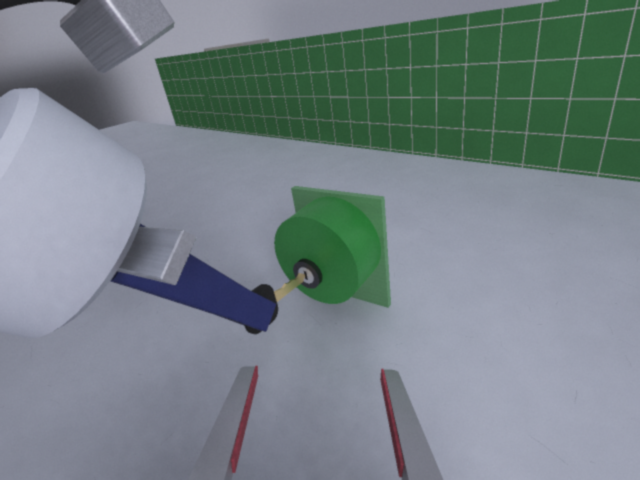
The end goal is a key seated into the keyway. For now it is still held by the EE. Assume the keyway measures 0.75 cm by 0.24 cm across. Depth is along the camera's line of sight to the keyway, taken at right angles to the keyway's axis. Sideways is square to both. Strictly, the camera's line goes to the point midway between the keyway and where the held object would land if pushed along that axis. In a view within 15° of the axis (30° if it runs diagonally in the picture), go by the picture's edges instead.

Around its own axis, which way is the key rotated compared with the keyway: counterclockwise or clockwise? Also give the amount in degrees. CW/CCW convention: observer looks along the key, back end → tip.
Hard to tell from this view: somewhere between 9° clockwise and 28° counterclockwise. A closer look or another angle would help.
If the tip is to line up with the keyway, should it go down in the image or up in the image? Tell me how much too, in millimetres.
Down, 1.2 mm
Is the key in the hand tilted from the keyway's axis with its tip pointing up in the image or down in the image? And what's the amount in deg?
Down, 4°
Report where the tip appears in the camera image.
x=303, y=275
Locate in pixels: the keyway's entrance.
x=305, y=275
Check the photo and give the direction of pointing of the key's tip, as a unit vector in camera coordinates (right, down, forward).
[0.59, -0.41, 0.70]
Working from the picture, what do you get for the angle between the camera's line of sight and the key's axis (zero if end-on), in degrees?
51°
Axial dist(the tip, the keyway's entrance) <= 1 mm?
Yes
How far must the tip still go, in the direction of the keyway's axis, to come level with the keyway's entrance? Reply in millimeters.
0.2 mm
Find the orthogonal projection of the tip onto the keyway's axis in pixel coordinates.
x=305, y=275
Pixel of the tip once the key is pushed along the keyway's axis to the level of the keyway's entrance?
x=303, y=274
